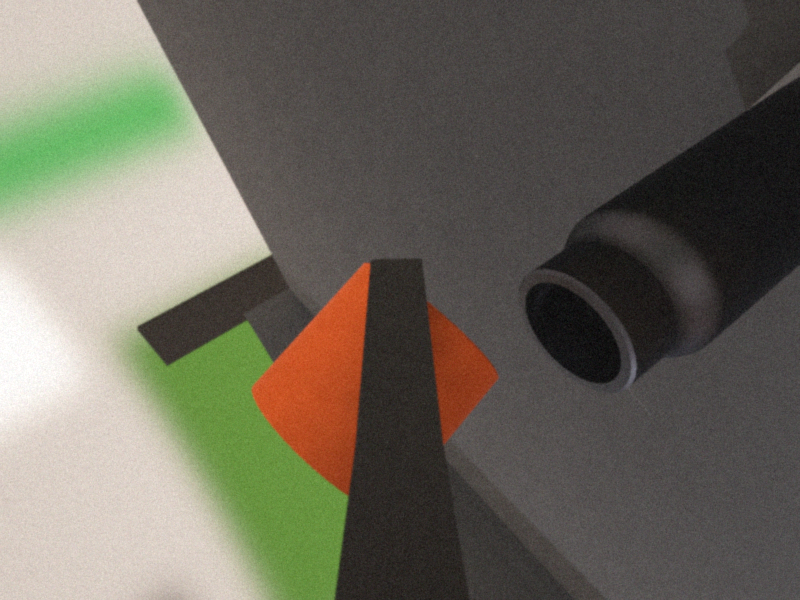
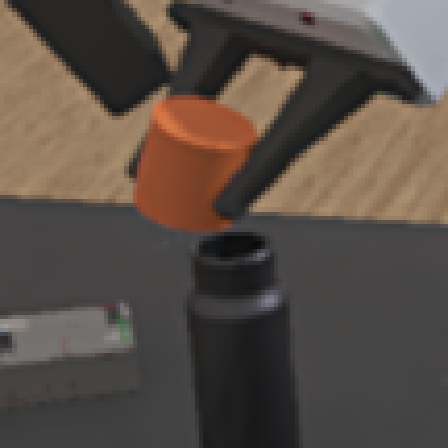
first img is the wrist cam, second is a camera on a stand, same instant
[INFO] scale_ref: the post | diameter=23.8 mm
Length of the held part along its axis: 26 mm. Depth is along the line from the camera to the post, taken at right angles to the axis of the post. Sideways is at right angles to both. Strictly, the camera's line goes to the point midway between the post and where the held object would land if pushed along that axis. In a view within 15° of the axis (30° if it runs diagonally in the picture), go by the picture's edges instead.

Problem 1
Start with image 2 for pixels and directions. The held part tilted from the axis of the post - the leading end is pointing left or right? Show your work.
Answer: Leading end at (183, 206)
20 mm back along its center line: (199, 142)
If it were straight, that would be at (176, 138)
The difference has a component of 23.1 px right
At about 3.71 px/mm, that's 23.1 / 3.71 = 6.2 mm
Its tail end leans asin(6.2 / 20) = 18° that way, so its leading end points left
Answer: left

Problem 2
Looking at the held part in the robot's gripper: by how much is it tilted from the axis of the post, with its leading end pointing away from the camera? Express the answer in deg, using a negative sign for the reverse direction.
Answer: +5

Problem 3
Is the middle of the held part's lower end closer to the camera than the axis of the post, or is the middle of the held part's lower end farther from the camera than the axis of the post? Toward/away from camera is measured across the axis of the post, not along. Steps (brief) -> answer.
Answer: Image 2: leading end at (183, 206), post at (231, 246)
Image 1: leading end at (429, 320), post at (568, 333)
Let g be the gap along the axis, d the offset away from image 2's camera, and s the offset to the right in image 2
s ≈ -12.1 mm
In image 2 it looks 12.0 mm out along the axis: 0.91 g + 0.41 d = 12.0
In image 1 it looks 15.8 mm out along the axis: 0.85 g - 0.45 d + 0.26 s = 15.8
Solving: g = 17.4 mm, d = -9.3 mm
Answer: closer

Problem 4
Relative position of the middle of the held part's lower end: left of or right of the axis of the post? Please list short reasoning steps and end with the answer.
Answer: Leading end at (183, 206), post at (231, 246)
Gap along the axis ≈ 17.3 mm
Pushed straight on, it lands at (189, 263)
Its miss has a component of 43.7 px left
Scale that way ≈ 3.6 px/mm
Offset = 43.7 / 3.6 = 12.1 mm
Answer: left
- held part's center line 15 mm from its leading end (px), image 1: (369, 390)
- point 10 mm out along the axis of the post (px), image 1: (524, 366)
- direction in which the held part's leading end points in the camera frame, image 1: [0.66, -0.74, 0.13]
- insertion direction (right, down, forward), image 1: [0.81, -0.51, 0.29]
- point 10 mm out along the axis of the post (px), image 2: (228, 213)
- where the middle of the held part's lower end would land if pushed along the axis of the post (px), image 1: (506, 270)

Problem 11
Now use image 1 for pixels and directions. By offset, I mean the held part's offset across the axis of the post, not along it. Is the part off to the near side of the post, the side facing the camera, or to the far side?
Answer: far
